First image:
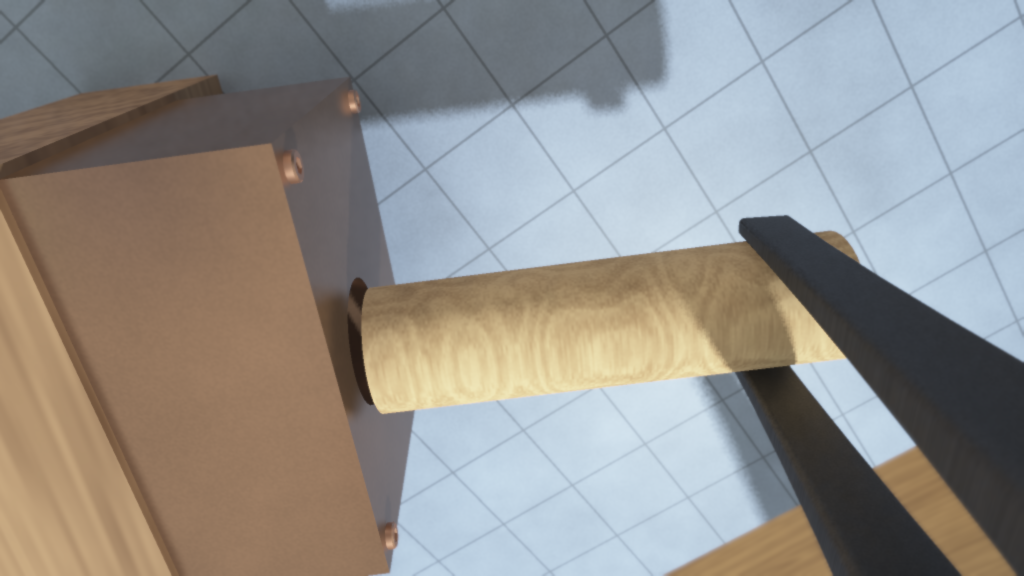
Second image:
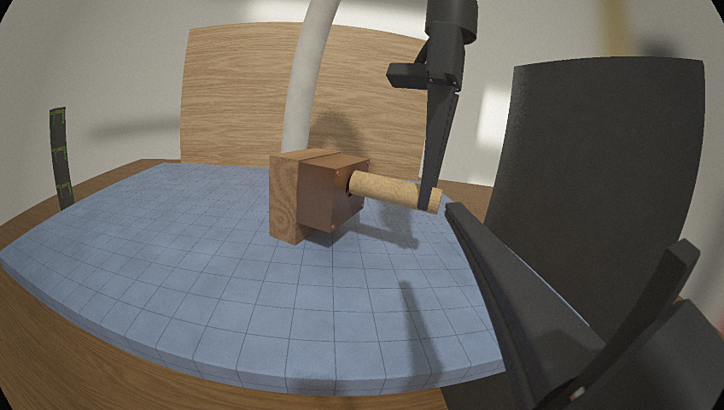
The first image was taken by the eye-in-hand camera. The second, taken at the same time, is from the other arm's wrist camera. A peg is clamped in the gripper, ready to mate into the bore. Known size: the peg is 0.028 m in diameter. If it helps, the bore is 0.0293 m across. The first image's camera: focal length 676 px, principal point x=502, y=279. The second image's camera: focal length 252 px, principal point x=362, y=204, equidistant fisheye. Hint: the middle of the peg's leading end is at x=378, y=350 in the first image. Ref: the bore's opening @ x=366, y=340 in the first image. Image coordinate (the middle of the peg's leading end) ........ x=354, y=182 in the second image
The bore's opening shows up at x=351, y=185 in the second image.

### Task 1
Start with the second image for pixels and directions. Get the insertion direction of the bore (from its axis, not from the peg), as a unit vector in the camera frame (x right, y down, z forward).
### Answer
[-0.92, -0.24, 0.32]
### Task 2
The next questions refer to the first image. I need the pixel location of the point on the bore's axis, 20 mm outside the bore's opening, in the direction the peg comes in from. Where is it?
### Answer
x=452, y=329
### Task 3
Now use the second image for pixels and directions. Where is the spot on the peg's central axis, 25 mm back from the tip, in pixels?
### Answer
x=374, y=186
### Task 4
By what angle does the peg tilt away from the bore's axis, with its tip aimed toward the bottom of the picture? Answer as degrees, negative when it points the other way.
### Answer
0
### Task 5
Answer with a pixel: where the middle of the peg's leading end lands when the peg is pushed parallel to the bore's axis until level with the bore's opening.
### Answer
x=351, y=181
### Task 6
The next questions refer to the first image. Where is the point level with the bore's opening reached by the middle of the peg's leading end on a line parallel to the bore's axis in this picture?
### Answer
x=362, y=351
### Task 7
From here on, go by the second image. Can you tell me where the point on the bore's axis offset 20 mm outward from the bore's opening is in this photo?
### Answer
x=366, y=188
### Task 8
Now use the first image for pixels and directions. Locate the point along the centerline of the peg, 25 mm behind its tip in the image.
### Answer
x=489, y=336
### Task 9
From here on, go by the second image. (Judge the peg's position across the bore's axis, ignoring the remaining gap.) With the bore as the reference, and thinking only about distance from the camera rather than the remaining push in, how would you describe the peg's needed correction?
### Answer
Further from the camera
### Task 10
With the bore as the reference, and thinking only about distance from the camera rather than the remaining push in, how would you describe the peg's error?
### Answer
Closer to the camera than the target
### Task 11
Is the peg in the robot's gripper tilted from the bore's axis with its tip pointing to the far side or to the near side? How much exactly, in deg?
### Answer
0 deg
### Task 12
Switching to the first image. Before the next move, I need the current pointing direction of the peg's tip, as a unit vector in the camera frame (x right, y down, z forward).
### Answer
[-0.99, 0.12, 0.03]
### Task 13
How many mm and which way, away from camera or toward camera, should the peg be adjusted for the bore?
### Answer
4.0 mm away from the camera.
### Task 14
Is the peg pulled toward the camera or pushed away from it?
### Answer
pulled
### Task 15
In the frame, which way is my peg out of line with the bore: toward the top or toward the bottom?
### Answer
bottom
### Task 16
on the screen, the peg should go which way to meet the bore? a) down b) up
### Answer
b
